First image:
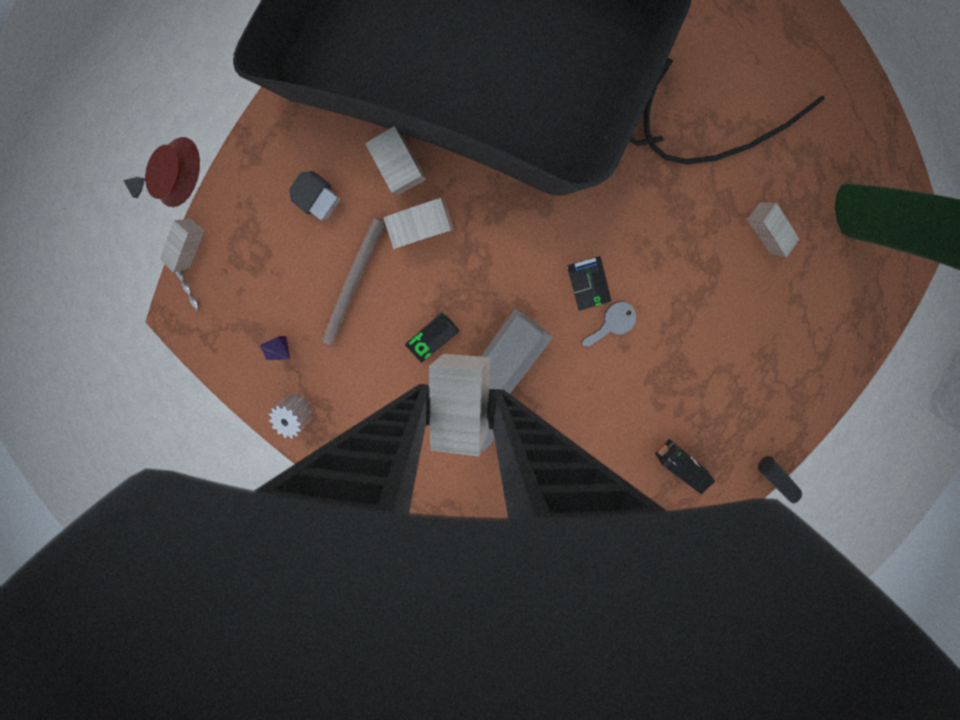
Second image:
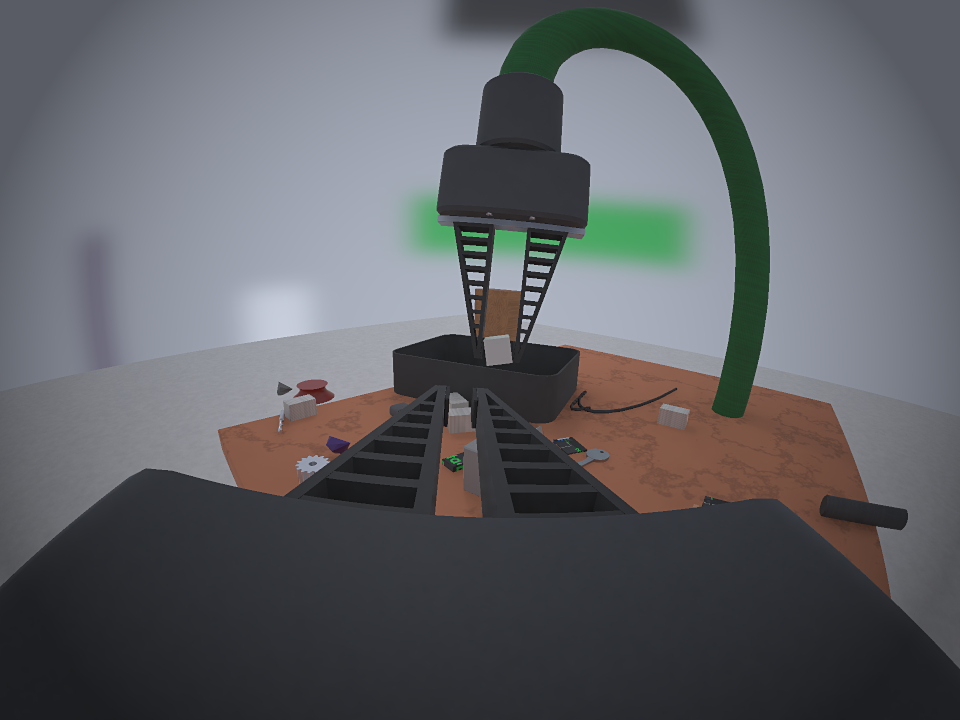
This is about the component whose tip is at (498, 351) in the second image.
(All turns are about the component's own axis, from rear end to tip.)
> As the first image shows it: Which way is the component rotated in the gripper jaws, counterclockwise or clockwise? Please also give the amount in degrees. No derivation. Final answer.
Clockwise, 13 degrees

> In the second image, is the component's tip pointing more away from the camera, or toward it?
Toward
